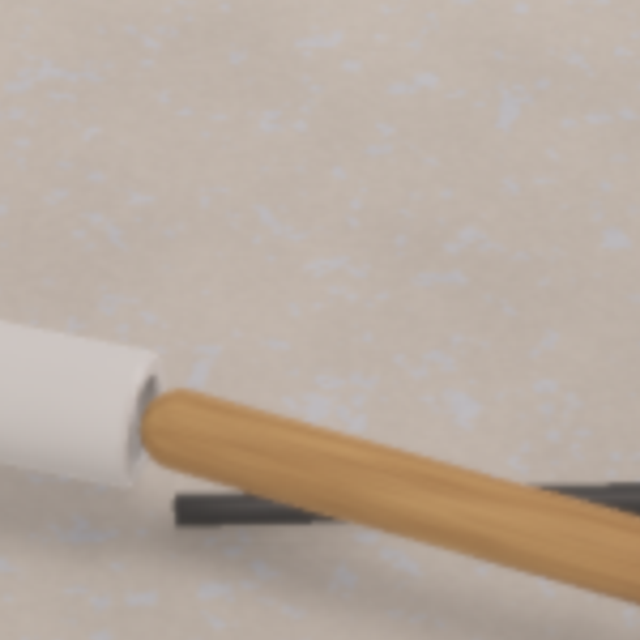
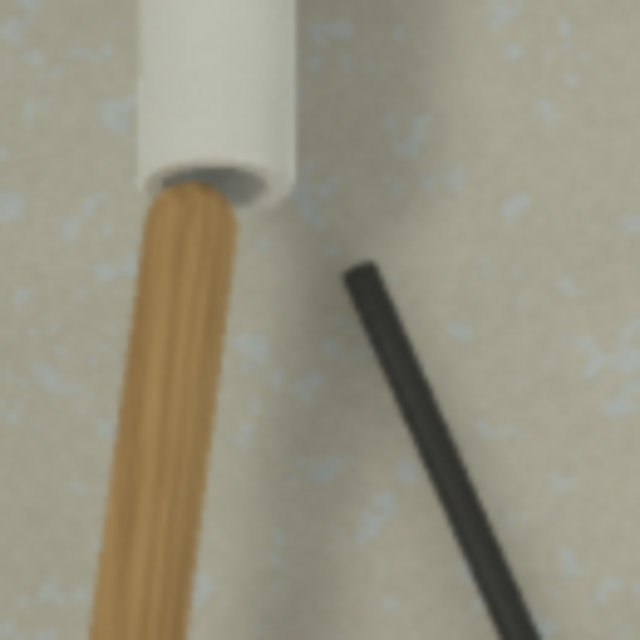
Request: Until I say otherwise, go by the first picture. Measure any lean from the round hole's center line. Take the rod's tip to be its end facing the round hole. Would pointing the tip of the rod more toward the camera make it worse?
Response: No
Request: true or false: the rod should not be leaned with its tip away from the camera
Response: true
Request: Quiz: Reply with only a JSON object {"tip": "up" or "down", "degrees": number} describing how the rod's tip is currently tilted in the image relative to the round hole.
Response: {"tip": "up", "degrees": 4}
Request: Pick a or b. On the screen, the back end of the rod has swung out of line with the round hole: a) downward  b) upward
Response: a
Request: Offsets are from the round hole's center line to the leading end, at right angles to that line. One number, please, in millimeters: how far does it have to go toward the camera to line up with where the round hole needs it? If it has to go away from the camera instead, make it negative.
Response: -1.3 mm
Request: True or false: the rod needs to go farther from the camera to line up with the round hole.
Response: True
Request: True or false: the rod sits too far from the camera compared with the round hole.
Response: False
